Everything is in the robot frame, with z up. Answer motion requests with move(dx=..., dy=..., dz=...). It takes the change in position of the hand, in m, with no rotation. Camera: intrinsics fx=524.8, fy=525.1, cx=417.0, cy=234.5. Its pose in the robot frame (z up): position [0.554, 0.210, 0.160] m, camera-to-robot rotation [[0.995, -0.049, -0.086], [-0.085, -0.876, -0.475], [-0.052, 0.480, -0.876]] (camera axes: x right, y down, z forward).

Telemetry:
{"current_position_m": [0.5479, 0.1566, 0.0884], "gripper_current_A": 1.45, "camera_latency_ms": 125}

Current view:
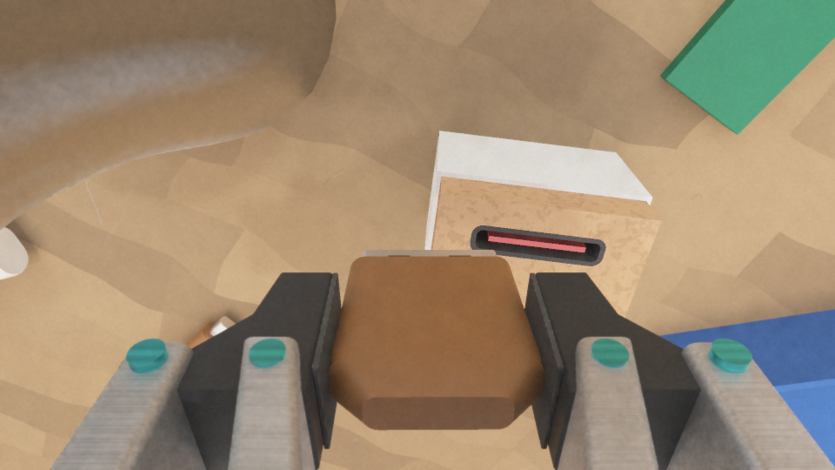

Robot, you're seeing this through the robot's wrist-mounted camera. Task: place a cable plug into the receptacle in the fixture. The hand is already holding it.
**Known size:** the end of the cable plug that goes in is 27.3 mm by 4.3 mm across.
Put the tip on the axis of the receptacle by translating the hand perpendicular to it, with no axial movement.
move(dx=0.0236, dy=-0.0046, dz=0.0000)
